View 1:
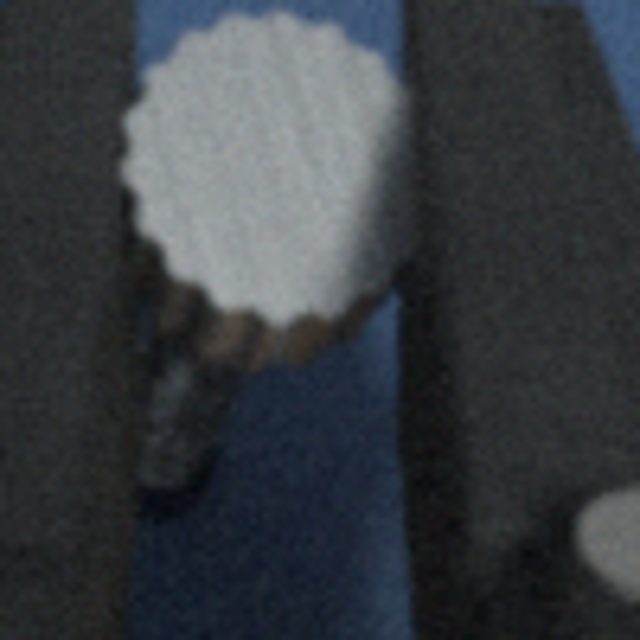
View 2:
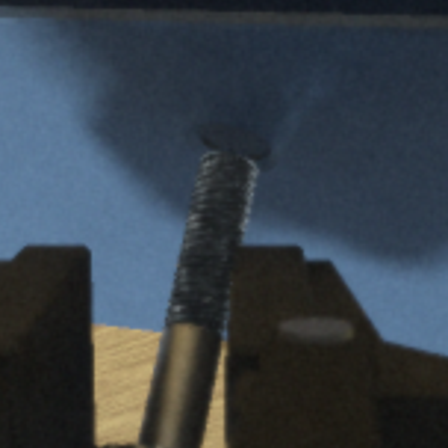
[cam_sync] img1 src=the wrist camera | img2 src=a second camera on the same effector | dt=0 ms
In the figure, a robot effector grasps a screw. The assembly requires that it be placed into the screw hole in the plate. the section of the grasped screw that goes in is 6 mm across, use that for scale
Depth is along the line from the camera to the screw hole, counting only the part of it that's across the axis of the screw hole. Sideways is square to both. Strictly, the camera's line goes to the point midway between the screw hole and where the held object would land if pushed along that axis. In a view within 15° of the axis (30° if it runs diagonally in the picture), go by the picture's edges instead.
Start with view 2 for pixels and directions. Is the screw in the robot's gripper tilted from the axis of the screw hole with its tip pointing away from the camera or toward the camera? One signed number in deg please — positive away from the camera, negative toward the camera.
3
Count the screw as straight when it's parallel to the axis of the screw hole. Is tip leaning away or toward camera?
away
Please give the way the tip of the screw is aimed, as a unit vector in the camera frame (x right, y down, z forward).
[0.18, -0.90, 0.39]
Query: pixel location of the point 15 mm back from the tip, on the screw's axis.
(199, 302)
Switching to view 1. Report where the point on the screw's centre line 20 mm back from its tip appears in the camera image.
(218, 300)
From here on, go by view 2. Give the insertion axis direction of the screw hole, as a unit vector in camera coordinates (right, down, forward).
[0.24, -0.90, 0.35]
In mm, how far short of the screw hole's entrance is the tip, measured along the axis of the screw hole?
1.5 mm
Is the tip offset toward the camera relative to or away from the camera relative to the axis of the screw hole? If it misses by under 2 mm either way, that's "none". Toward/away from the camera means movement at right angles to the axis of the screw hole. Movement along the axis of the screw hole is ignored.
none
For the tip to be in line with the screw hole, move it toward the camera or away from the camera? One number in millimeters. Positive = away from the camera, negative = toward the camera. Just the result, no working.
-0.3
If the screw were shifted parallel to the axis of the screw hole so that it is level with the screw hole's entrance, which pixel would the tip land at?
(233, 150)
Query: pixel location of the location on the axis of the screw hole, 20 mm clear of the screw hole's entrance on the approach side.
(179, 336)
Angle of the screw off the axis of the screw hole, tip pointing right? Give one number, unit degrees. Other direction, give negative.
-3
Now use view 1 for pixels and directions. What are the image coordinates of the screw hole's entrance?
(156, 447)
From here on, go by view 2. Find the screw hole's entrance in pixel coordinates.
(232, 148)
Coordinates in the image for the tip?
(229, 163)
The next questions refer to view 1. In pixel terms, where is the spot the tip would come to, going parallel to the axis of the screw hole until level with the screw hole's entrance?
(155, 440)
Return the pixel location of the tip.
(161, 431)
